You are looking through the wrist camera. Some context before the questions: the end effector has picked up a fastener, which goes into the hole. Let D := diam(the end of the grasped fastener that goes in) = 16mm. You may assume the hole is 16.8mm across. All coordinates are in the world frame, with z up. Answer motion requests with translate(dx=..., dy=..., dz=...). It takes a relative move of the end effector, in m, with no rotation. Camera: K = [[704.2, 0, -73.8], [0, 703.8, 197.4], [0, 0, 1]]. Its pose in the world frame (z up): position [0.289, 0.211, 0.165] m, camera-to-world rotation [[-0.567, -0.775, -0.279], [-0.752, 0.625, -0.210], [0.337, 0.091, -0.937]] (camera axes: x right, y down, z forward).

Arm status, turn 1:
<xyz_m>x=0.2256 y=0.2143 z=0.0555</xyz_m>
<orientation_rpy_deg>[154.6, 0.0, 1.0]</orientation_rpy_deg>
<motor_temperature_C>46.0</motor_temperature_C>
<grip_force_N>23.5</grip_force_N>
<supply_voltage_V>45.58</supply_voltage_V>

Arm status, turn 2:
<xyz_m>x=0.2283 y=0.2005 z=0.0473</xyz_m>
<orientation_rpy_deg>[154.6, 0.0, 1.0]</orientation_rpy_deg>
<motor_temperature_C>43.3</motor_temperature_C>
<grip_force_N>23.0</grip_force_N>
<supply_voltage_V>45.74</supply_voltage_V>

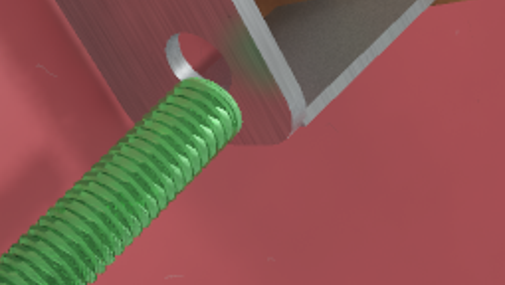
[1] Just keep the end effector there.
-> translate(dx=0.0000, dy=0.0000, dz=0.0000)
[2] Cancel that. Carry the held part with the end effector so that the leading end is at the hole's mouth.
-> translate(dx=0.0053, dy=-0.0079, dz=-0.0074)
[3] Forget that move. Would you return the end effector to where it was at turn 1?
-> translate(dx=-0.0027, dy=0.0138, dz=0.0082)
